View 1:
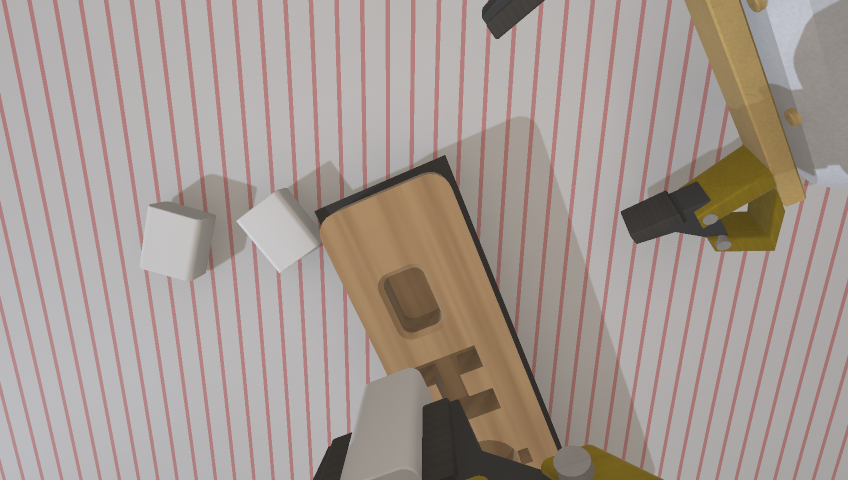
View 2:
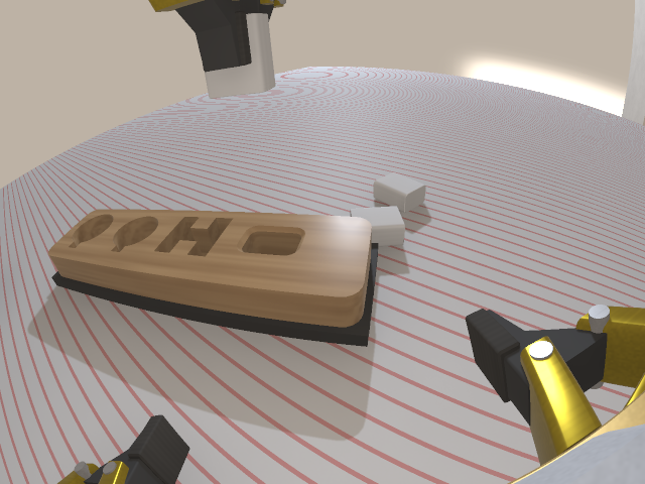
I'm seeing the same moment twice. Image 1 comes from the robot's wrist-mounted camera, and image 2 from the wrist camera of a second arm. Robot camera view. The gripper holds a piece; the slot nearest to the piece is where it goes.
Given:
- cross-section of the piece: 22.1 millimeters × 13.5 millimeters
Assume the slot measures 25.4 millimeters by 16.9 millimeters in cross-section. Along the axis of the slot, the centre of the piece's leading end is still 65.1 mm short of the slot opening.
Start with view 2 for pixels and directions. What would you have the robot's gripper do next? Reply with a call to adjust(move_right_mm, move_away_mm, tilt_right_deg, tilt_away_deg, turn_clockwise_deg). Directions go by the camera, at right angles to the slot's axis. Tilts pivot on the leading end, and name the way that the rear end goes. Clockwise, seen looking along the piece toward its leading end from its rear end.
adjust(1.0, 0.3, 0, 0, 0)

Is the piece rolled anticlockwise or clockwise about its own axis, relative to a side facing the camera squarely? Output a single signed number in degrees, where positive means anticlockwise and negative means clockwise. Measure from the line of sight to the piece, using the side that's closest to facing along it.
-26

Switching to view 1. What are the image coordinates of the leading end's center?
(408, 415)

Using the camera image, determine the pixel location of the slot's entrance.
(412, 302)

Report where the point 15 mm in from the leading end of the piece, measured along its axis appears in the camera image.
(404, 470)

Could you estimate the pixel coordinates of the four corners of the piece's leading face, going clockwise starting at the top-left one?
(359, 385), (416, 363), (454, 445), (400, 464)

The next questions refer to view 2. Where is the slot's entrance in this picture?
(270, 239)

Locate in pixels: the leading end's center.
(242, 91)

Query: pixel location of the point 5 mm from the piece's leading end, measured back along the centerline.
(240, 78)

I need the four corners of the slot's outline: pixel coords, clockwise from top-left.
(251, 227), (302, 230), (293, 253), (238, 249)

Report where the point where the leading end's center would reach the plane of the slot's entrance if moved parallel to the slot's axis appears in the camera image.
(268, 240)

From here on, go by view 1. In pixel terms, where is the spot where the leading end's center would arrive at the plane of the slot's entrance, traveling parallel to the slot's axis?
(415, 303)
